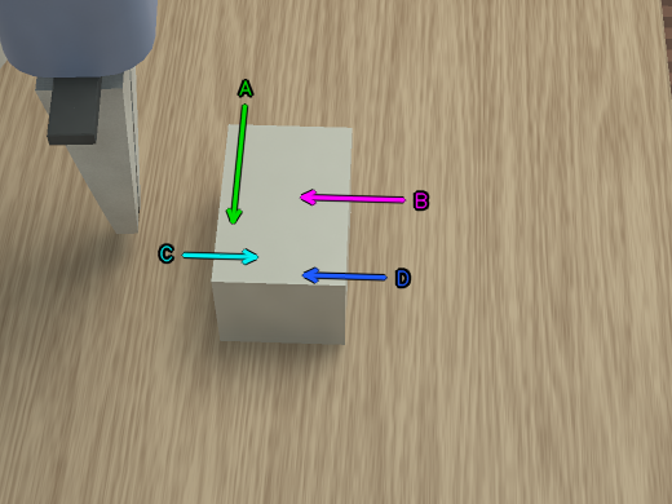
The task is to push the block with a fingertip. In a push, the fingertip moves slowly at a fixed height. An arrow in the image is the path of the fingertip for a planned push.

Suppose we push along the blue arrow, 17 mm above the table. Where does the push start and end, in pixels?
From [384, 277] to [305, 275]

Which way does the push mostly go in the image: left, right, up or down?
left

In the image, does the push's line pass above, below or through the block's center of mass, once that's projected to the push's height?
Below it

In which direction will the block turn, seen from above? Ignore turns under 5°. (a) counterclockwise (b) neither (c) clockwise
c
